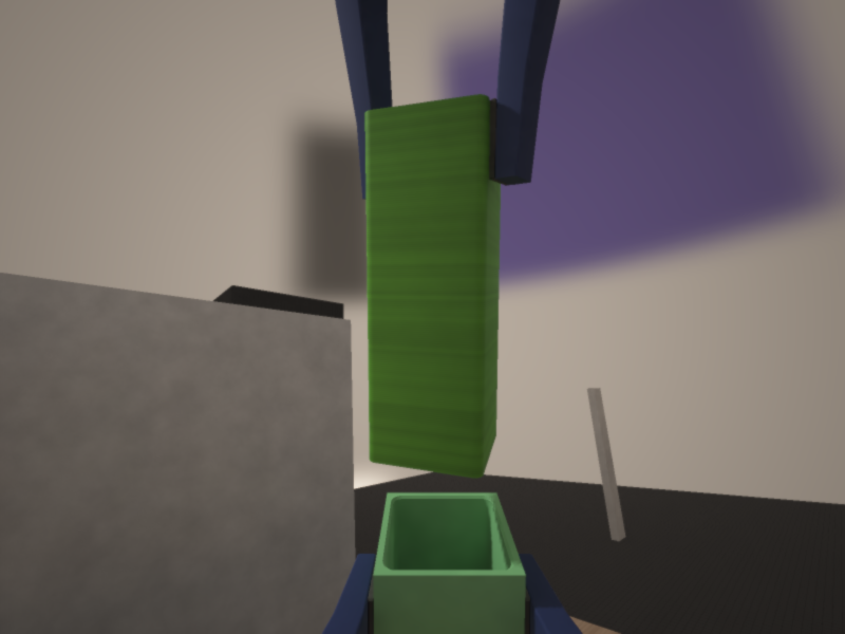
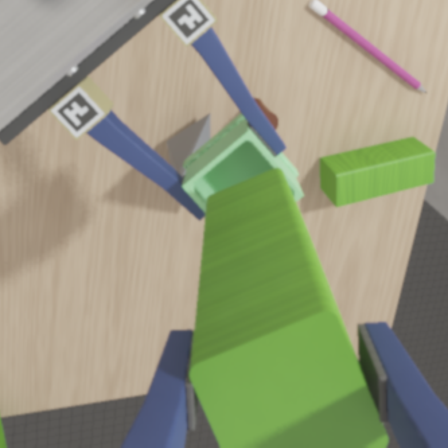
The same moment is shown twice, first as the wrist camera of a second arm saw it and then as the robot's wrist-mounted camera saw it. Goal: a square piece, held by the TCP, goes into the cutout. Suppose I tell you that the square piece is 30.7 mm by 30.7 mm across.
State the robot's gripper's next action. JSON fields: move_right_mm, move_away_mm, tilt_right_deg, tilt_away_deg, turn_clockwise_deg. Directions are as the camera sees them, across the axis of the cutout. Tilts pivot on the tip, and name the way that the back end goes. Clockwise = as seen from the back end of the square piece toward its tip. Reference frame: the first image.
{"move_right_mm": 2.3, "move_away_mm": -5.0, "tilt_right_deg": 0, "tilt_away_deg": 0, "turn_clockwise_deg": -18}
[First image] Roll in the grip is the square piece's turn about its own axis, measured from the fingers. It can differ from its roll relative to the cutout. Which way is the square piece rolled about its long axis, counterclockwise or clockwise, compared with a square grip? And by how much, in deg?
Counterclockwise, 20°
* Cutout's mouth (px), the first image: (445, 527)
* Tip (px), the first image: (437, 445)
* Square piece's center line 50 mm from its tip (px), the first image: (438, 272)
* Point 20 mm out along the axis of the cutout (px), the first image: (445, 459)
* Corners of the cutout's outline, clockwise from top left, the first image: (393, 496), (490, 496), (513, 568), (384, 568)
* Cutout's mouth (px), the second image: (243, 191)
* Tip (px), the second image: (258, 218)
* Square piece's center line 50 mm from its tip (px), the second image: (270, 294)
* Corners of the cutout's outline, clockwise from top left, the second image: (190, 187), (247, 138), (295, 195), (238, 242)
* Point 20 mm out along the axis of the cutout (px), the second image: (245, 210)
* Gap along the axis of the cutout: 21.6 mm
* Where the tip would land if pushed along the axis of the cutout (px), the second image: (254, 197)
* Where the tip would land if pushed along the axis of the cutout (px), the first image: (437, 516)
